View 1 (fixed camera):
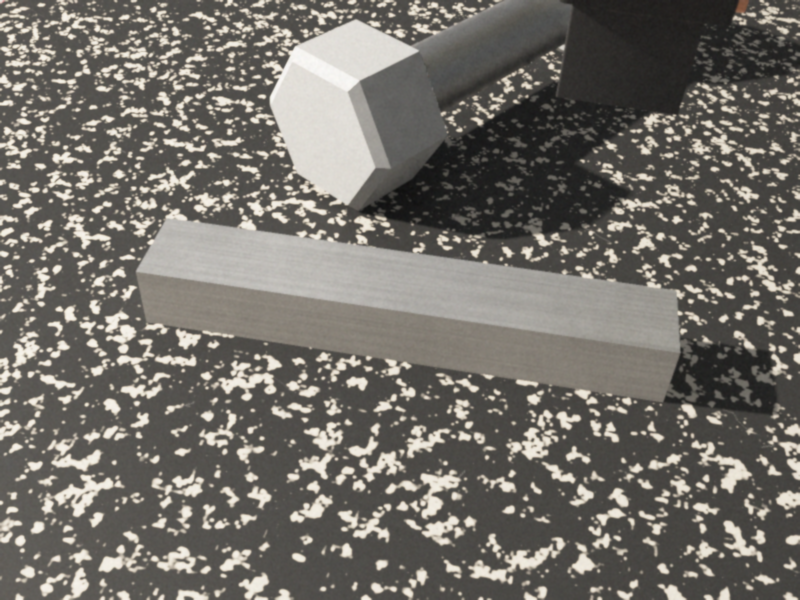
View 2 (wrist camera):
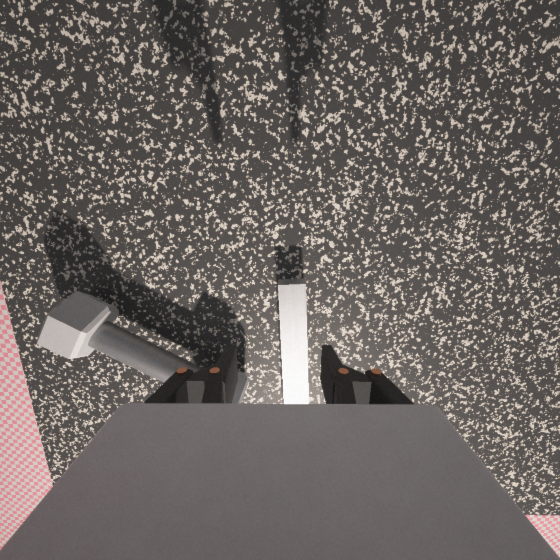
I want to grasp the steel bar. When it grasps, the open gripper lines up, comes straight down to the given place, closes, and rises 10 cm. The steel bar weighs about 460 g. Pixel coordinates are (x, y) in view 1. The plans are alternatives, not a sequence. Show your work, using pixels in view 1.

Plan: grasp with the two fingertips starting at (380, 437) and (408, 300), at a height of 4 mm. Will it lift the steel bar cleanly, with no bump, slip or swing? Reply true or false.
Way in: a finger hits the steel bar at (370, 247).
Answer: false

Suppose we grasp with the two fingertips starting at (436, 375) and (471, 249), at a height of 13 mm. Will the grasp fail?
Way in: clear.
The fingers overlap it by 6 mm from their tips.
Width at the pads: 23 mm
Once gripped, the pads press on it head-on.
Weight: about 460 g
Center of mass: (406, 306), 13 mm horizontally from the middle of where it's gripped
The pads can hold that.
Answer: No.

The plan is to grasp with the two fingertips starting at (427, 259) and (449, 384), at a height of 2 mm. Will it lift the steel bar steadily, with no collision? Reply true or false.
Way in: a finger hits the dumbbell at (380, 123).
Answer: false
